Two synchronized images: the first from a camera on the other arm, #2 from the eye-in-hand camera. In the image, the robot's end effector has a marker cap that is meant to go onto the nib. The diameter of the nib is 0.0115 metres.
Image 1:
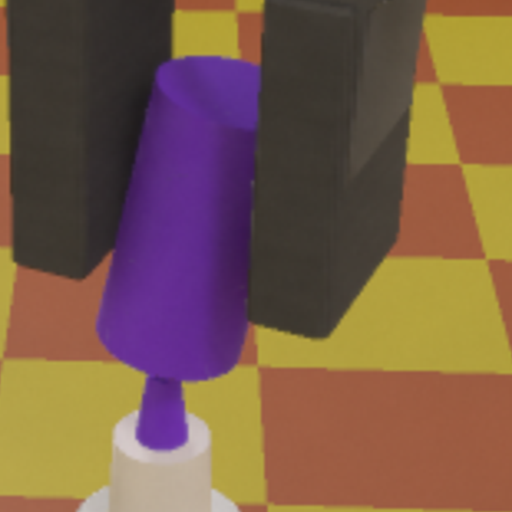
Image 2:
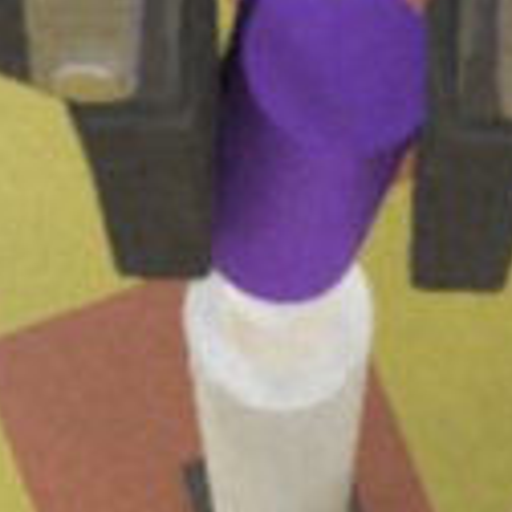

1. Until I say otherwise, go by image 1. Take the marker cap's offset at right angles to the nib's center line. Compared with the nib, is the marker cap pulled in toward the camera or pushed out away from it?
Pushed out
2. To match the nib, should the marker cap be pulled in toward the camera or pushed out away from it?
Pulled in
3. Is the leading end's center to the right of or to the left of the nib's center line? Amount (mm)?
0.3 mm right
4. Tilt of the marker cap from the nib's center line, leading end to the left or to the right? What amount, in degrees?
11° left
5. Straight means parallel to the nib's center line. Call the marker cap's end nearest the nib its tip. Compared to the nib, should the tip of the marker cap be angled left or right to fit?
Right.
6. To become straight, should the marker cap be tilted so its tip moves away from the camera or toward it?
It should be tilted so its tip moves away from the camera.
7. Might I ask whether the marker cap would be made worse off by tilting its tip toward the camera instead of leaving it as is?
Yes
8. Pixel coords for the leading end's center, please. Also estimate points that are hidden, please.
(167, 341)
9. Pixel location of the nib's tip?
(163, 372)
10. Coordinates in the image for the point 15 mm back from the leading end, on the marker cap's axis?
(200, 217)
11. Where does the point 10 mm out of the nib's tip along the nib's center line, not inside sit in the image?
(166, 291)
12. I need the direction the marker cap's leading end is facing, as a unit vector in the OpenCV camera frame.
[-0.18, 0.79, 0.58]
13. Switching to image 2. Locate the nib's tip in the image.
(278, 245)
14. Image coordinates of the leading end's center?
(278, 225)
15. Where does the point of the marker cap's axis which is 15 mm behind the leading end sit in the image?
(308, 146)
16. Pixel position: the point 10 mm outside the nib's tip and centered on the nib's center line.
(277, 207)
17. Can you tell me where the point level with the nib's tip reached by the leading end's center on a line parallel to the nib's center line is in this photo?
(278, 238)
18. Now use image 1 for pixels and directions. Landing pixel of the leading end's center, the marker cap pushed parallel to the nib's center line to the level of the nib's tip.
(166, 369)
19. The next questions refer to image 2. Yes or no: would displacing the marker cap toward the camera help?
Yes
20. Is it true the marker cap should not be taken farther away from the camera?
Yes
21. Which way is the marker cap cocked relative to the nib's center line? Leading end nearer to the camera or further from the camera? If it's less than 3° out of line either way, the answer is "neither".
Nearer
